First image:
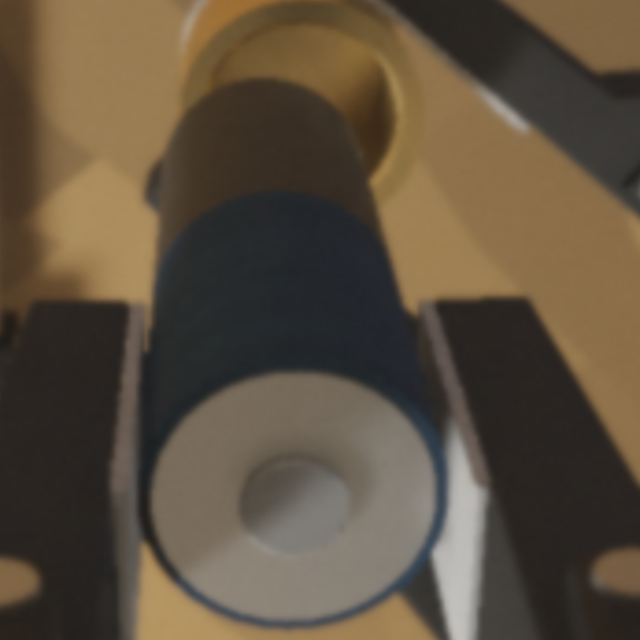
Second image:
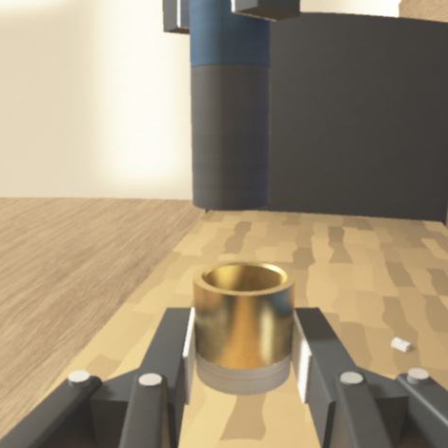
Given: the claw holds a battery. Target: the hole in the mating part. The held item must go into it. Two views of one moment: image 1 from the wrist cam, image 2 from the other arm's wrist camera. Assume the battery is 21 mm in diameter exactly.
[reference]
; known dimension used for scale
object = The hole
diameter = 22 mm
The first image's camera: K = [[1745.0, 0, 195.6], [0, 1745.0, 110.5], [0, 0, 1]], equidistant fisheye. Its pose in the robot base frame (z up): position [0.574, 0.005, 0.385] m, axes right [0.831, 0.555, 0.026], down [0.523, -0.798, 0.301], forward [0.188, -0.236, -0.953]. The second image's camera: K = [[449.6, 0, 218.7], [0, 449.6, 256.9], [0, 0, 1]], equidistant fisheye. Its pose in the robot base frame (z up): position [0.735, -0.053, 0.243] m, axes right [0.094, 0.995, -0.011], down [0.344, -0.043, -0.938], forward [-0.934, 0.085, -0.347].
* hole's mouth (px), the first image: (302, 119)
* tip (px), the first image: (262, 174)
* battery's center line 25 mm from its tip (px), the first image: (271, 260)
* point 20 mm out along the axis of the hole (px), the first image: (312, 174)
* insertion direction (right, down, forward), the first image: [0.01, -0.28, 0.96]
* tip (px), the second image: (231, 204)
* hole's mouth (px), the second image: (244, 275)
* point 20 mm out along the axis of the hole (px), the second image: (244, 203)
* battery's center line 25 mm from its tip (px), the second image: (230, 111)
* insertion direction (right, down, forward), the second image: [0.01, 0.95, 0.31]
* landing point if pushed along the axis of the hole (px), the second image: (231, 271)
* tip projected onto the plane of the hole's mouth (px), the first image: (257, 122)
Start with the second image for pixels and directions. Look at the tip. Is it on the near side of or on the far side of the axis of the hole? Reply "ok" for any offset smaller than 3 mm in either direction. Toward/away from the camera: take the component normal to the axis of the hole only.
far side
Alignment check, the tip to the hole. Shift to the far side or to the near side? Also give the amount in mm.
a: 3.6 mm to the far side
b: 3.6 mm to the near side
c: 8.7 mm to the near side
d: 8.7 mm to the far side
b
